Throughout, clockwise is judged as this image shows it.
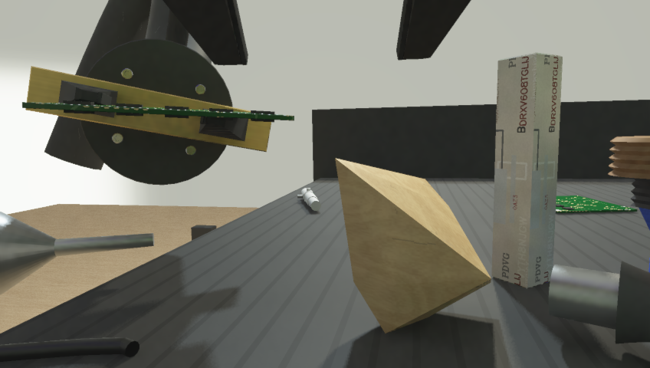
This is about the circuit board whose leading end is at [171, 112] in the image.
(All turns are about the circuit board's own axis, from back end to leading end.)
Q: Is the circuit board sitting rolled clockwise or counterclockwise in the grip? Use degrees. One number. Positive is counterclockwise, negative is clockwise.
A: 9

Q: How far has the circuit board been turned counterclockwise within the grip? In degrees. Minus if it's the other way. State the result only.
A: 9
